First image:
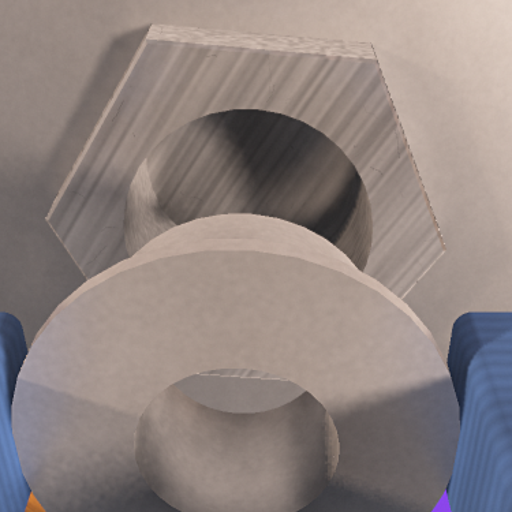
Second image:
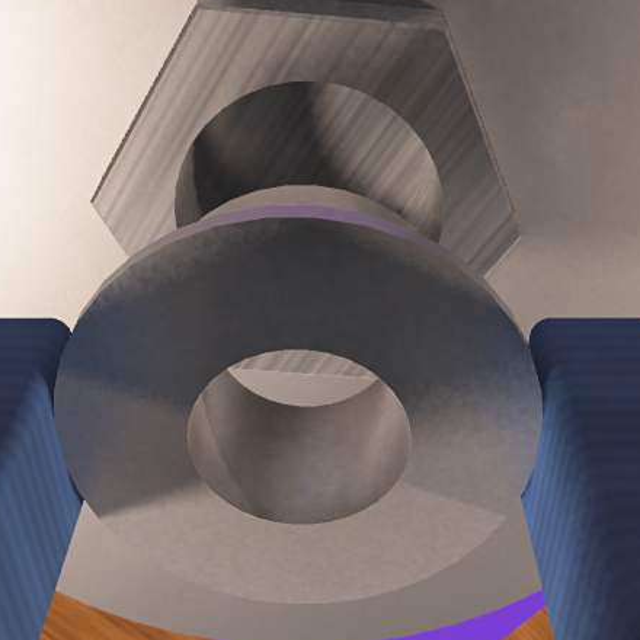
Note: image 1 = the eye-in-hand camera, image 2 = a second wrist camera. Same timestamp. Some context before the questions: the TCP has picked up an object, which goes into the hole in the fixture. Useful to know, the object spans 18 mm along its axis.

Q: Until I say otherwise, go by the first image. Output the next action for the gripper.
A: It's lined up and straight, so guide it straight in.
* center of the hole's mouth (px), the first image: [248, 236]
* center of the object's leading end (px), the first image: [241, 344]
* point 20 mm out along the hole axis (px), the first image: [244, 314]
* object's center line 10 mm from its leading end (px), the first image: [239, 399]
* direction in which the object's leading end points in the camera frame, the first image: [0.00, -0.64, 0.77]
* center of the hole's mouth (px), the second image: [309, 220]
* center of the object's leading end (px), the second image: [305, 330]
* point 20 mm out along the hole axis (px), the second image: [304, 302]
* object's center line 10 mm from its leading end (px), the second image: [302, 388]
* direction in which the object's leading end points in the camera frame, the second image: [0.00, -0.64, 0.77]
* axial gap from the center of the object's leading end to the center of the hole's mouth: 25.9 mm
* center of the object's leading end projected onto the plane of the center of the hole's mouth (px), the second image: [310, 218]
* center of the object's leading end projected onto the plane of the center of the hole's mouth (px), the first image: [247, 237]
